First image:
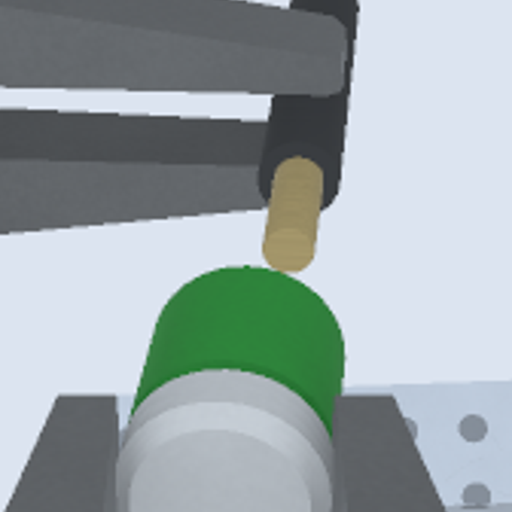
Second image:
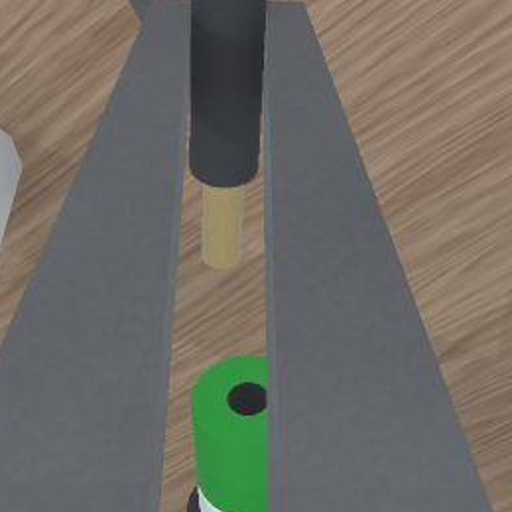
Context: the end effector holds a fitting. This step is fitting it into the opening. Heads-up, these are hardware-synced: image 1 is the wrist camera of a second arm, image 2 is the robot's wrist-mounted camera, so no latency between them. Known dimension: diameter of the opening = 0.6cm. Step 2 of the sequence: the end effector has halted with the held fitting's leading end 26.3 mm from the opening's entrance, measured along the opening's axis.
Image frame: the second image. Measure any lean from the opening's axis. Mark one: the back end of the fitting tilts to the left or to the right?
right
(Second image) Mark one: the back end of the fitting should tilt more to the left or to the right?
left
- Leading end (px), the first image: (288, 251)
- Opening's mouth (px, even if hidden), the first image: (248, 353)
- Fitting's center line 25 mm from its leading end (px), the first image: (304, 139)
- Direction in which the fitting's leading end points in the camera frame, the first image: [-0.10, 0.61, -0.79]
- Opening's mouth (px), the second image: (248, 398)
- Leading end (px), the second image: (221, 256)
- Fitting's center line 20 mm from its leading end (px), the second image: (224, 135)
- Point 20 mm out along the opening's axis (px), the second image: (243, 298)
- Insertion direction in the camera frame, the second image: [0.03, 0.83, 0.56]
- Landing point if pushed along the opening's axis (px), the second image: (229, 390)
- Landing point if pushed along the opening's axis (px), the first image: (266, 382)
